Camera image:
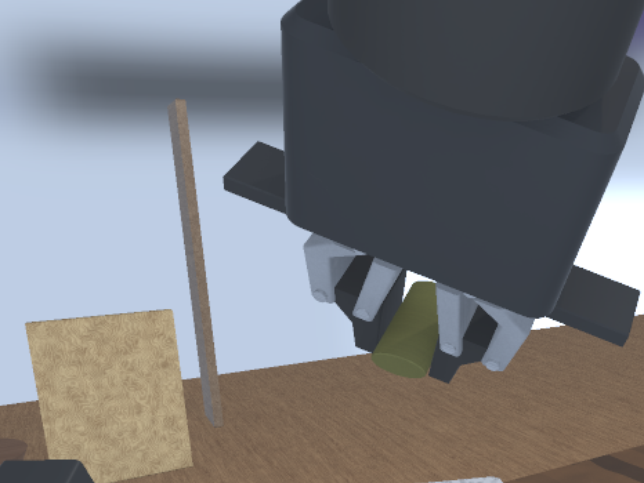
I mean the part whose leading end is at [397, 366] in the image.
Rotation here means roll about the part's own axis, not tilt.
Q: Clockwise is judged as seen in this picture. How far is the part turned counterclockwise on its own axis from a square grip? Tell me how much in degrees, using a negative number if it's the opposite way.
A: +9
